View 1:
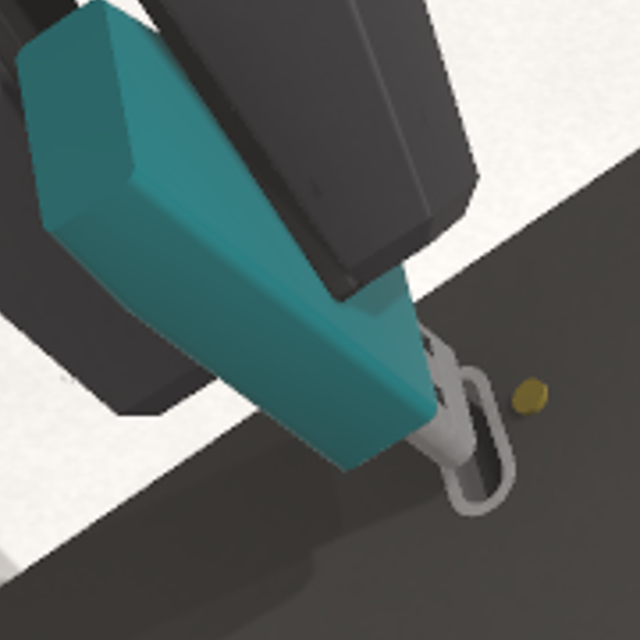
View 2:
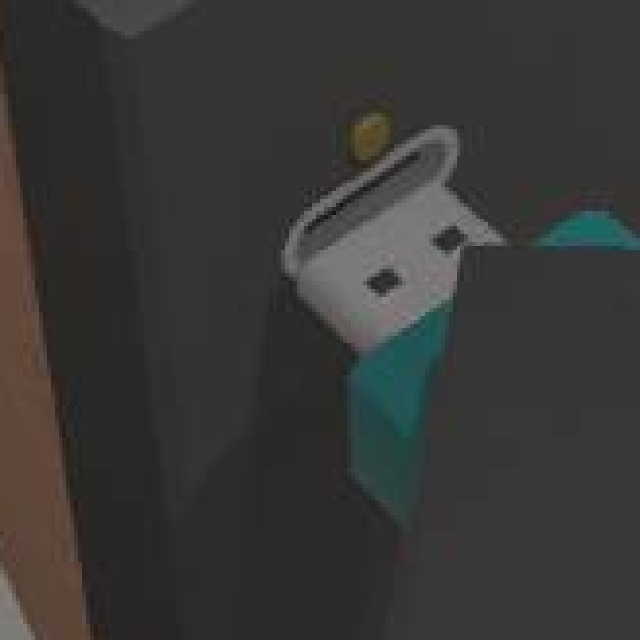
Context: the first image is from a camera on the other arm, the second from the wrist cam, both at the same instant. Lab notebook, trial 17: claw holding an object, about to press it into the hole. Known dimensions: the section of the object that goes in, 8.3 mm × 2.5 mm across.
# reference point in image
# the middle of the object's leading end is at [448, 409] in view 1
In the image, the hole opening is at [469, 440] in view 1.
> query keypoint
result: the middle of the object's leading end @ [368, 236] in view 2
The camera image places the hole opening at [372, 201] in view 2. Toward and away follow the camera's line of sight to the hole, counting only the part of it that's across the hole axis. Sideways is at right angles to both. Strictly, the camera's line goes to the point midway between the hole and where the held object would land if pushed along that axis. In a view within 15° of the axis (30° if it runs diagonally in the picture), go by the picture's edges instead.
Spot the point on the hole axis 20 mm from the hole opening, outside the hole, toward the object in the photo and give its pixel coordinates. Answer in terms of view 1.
[241, 261]
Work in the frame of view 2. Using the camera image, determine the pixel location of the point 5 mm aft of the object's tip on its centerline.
[442, 304]
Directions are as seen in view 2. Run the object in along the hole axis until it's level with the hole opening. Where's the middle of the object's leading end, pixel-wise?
[347, 217]
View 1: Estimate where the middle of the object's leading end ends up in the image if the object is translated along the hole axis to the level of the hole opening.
[464, 421]
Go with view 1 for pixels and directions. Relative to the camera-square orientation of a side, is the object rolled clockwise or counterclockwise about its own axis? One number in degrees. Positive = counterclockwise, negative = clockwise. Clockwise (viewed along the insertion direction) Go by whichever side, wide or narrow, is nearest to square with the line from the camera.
-28
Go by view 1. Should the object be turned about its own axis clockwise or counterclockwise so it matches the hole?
counterclockwise
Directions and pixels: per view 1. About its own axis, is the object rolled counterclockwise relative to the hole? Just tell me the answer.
no
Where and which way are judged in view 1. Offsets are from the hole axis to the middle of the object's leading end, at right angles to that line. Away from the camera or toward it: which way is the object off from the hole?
away
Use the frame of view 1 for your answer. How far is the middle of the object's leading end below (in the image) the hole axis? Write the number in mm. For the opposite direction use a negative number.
-0.6
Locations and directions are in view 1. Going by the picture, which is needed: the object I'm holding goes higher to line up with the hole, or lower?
lower
